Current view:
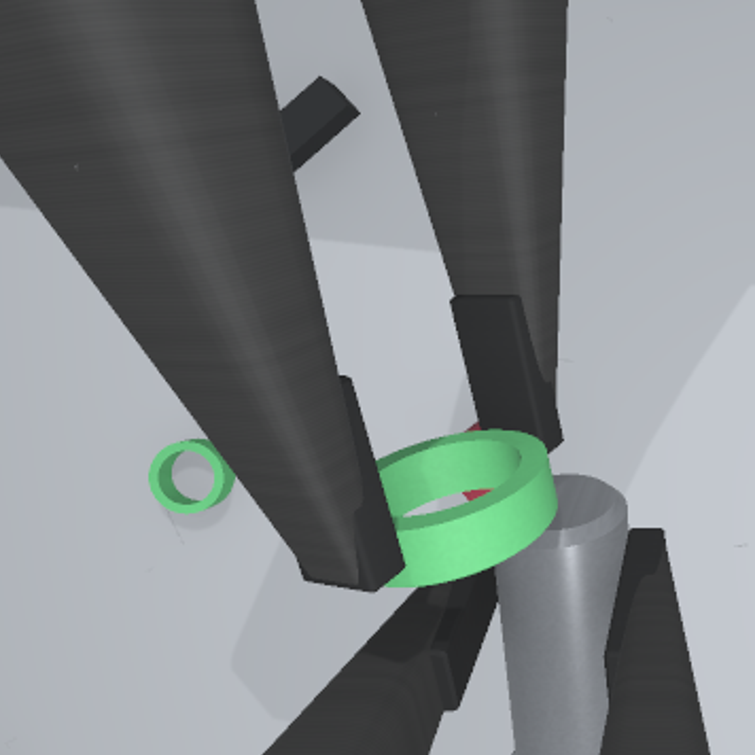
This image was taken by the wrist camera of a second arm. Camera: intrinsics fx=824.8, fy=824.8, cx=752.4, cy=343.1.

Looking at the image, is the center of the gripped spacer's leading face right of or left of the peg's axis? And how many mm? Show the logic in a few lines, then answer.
Leading end at (455, 526), peg at (558, 500)
Gap along the axis ≈ 2.0 mm
Pushed straight on, it lands at (456, 537)
Its miss has a component of 105.2 px left
Scale that way ≈ 6.58 px/mm
Offset = 105.2 / 6.58 = 16.0 mm
=> left, 16.0 mm

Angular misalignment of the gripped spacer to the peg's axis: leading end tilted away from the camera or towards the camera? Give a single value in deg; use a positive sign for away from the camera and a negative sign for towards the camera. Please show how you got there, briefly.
Leading end at (455, 526)
10 mm back along its center line: (440, 468)
If it were straight, that would be at (448, 468)
The difference has a component of 1.4 px away from the camera
At about 3.06 px/mm, that's 1.4 / 3.06 = 0.5 mm
Its rear end leans asin(0.5 / 10) = 3° that way, so its leading end points towards the camera
=> -3

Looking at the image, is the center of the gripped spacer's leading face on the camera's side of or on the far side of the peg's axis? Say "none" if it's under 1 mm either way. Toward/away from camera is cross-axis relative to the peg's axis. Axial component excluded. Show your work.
Leading end at (455, 526), peg at (558, 500)
Gap along the axis ≈ 2.0 mm
Pushed straight on, it lands at (456, 537)
Its miss has a component of 21.3 px towards the camera
Scale that way ≈ 3.2 px/mm
Offset = 21.3 / 3.2 = 6.7 mm
=> camera's side

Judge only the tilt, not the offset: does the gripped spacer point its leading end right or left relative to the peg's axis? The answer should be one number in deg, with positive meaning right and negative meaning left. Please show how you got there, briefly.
Leading end at (455, 526)
10 mm back along its center line: (440, 468)
If it were straight, that would be at (448, 468)
The difference has a component of 8.2 px left
At about 7.22 px/mm, that's 8.2 / 7.22 = 1.1 mm
Its rear end leans asin(1.1 / 10) = 6° that way, so its leading end points right
=> 6

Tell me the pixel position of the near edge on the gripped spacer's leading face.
(453, 581)

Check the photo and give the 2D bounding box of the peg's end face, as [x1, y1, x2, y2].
[502, 474, 614, 530]

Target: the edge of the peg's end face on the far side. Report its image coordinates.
(553, 475)
